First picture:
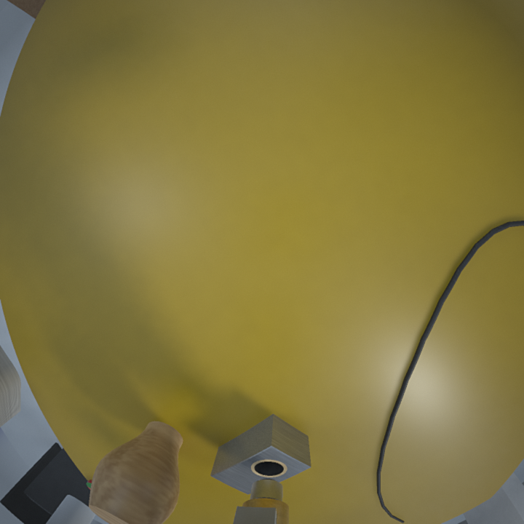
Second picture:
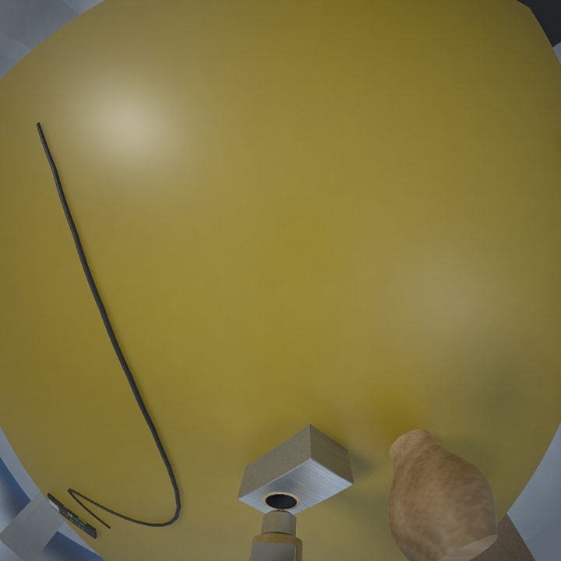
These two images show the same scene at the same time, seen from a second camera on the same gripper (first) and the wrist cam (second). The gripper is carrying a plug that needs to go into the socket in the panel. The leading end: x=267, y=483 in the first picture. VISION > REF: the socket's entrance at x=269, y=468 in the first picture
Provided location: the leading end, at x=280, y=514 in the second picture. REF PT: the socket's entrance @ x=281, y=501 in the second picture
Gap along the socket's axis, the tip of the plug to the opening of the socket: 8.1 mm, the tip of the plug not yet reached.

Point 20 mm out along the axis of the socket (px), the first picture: x=266, y=503
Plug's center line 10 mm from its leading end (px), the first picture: x=266, y=500
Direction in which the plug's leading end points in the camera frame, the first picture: [0.08, -0.10, 0.99]
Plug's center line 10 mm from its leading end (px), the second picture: x=278, y=534
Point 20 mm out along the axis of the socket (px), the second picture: x=277, y=538
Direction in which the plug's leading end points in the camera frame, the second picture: [0.07, -0.19, 0.98]
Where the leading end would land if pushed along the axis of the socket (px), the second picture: x=281, y=500
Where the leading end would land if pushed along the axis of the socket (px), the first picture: x=268, y=470
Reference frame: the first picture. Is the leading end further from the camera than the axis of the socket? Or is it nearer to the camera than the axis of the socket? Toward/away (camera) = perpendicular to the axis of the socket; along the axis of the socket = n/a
Further
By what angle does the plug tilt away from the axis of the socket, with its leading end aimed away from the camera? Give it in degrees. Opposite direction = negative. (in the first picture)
2.7
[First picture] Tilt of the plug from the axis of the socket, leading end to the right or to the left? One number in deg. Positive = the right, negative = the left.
0.2
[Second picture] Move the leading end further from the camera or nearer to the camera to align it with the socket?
Further
